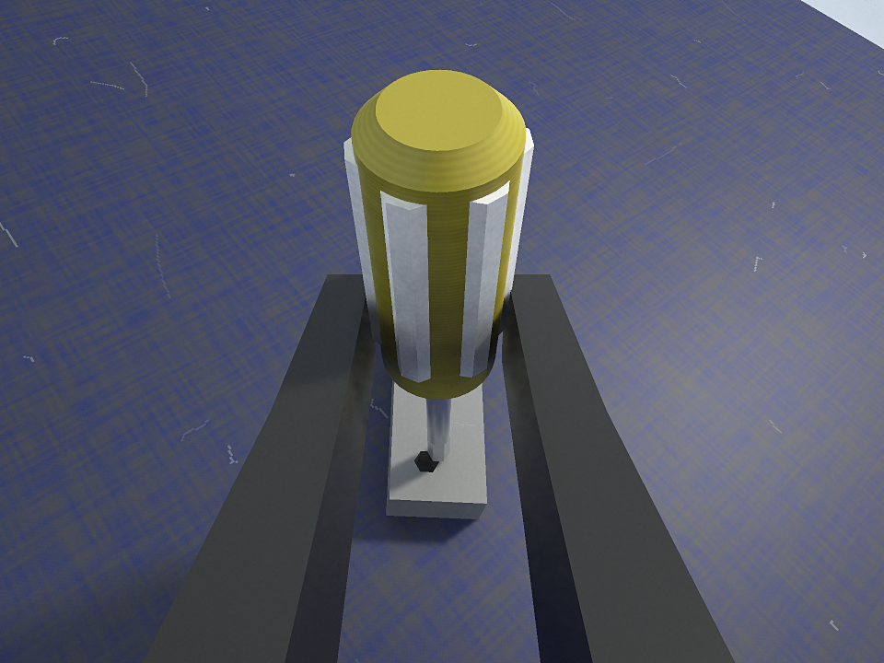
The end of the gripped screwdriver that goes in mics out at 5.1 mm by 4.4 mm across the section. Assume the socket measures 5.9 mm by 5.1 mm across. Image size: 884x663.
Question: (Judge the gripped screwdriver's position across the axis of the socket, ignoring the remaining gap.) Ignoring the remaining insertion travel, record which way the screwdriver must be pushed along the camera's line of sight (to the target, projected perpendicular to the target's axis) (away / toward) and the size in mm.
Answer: Toward, 2.5 mm
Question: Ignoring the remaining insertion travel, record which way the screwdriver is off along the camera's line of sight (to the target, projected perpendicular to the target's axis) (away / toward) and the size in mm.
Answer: Away, 2.5 mm
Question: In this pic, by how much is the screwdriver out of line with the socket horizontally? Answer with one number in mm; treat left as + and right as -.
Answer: -2.1 mm
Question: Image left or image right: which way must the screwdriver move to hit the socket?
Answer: Image left
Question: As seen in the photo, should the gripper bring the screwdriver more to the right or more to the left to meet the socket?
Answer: It should bring it more to the left.
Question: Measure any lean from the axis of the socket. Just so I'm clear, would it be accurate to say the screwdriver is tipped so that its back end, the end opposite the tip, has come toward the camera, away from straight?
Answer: Yes
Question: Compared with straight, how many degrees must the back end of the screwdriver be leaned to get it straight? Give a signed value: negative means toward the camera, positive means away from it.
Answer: +2.4°
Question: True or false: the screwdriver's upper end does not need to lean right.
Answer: false
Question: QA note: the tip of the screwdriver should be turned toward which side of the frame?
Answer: Left
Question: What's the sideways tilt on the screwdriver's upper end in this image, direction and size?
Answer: Left, 7.1°
